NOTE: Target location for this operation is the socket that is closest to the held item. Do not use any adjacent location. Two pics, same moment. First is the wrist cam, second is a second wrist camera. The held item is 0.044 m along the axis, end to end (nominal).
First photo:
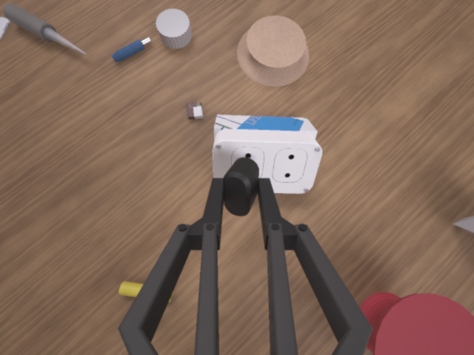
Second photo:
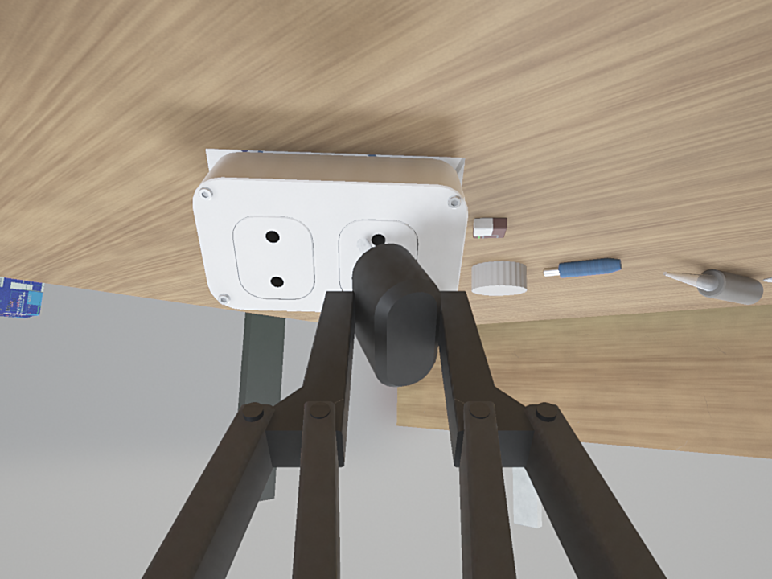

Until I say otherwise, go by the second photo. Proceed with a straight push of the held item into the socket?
Not yet. Swing the held item's back end 21 degrees left, pivoting on its tip. Roll it 2 degrees clockwise, as seen from its back end. Move the held item 5.4 mm right. Then slide it straight in.
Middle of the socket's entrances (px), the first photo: (247, 165)
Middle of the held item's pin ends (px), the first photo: (253, 166)
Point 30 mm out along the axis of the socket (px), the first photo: (249, 185)
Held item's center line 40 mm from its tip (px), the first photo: (237, 194)
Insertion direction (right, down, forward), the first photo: [0.00, -0.57, 0.82]
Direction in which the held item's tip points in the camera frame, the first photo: [0.35, -0.53, 0.77]
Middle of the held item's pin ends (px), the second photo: (362, 266)
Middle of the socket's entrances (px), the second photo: (377, 263)
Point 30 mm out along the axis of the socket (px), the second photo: (376, 313)
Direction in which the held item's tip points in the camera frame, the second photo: [-0.35, -0.53, 0.77]
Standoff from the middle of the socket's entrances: 2.4 mm
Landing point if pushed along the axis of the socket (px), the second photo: (362, 262)
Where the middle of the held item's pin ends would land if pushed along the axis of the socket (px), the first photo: (253, 165)
